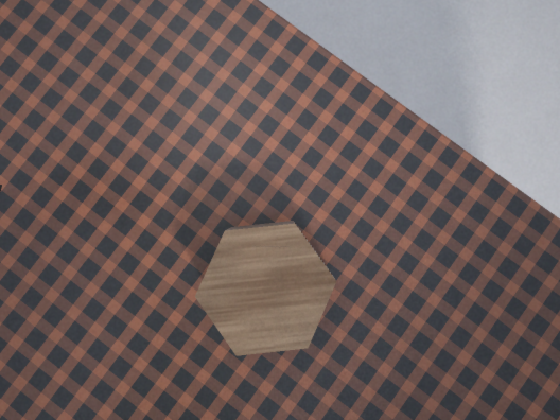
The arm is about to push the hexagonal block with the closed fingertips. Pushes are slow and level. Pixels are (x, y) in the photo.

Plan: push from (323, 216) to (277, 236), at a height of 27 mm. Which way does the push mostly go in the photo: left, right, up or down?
left

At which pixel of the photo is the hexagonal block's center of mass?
(266, 283)

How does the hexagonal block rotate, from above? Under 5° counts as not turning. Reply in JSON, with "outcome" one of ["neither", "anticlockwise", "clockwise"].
{"outcome": "anticlockwise"}
